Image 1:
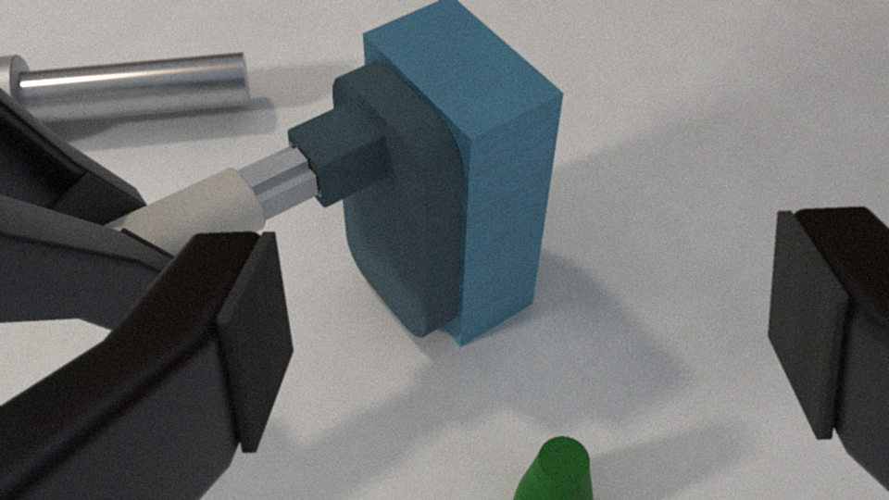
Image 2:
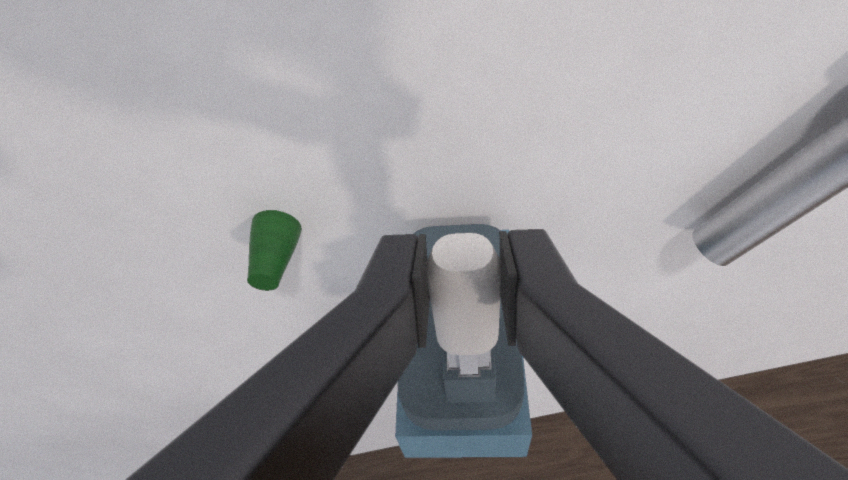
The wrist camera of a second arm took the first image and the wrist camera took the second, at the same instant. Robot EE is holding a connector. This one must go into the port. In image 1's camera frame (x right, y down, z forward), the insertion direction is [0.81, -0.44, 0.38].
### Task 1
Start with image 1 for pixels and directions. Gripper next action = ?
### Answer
It's lined up and straight, so push it straight in.
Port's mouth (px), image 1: (305,169)
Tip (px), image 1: (305,169)
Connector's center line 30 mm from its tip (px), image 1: (188,225)
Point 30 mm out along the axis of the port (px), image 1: (189,225)
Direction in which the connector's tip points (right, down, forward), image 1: [0.81, -0.44, 0.38]
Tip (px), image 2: (468,356)
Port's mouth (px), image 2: (468,357)
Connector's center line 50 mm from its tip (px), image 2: (462,260)
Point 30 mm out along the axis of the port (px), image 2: (465,306)
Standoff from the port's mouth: 0 mm
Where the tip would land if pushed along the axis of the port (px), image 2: (468,357)
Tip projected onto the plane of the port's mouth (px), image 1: (305,169)
